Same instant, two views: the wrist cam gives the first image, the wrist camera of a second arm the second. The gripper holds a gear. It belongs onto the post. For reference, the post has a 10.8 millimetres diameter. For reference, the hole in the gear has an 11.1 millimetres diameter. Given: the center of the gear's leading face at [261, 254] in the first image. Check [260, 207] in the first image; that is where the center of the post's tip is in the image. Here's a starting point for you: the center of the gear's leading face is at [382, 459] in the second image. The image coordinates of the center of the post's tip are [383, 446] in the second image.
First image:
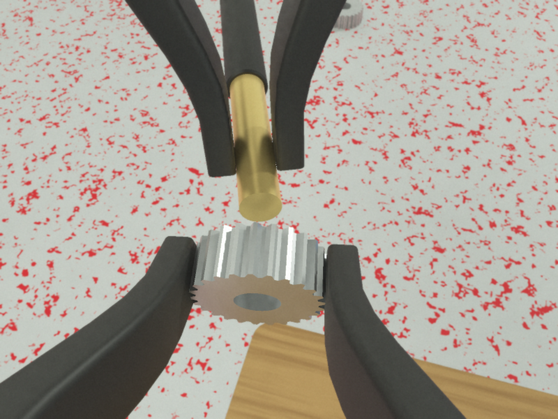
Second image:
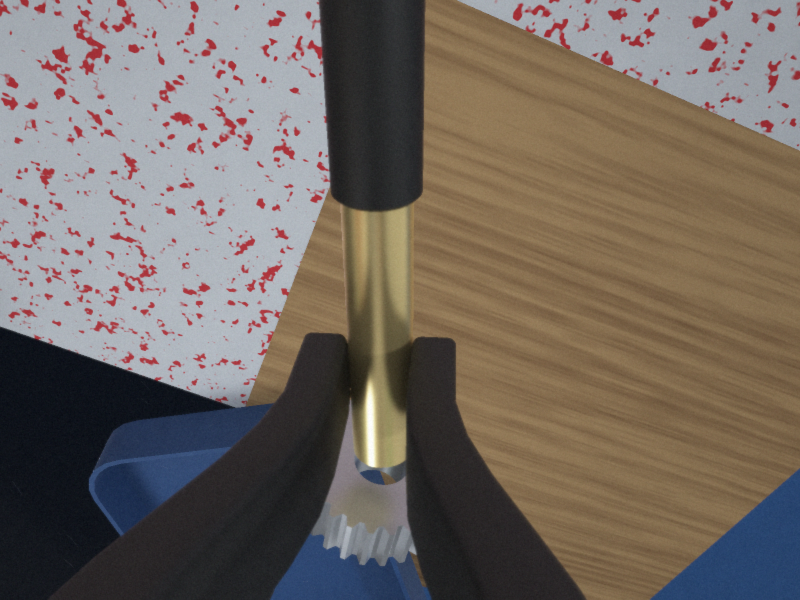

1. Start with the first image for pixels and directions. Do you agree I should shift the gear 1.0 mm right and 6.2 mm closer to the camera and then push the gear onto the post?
No. Swing the gear's tail end 11° right and 10° closer to the camera, pivoting on its leading end. Then make that move, and slide it straight on.
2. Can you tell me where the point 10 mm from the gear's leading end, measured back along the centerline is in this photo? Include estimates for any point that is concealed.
[258, 293]
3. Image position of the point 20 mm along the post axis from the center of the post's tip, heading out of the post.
[268, 274]
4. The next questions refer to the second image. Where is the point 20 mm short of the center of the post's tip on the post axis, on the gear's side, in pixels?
[384, 520]
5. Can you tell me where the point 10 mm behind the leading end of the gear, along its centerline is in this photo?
[375, 487]
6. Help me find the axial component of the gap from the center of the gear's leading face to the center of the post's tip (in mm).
9.8 mm
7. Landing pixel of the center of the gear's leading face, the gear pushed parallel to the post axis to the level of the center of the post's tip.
[381, 422]
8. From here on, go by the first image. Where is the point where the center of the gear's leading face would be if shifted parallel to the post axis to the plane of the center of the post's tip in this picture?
[258, 224]
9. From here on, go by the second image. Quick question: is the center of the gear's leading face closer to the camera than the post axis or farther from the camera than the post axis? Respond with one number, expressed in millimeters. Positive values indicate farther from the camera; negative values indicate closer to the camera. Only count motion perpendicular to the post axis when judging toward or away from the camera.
6.2
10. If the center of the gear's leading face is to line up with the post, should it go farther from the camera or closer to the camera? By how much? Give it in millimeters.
Closer, 6.2 mm
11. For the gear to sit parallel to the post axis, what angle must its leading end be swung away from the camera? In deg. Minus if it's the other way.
12
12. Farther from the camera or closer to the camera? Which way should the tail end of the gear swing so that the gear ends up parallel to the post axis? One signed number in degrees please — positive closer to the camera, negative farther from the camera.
12
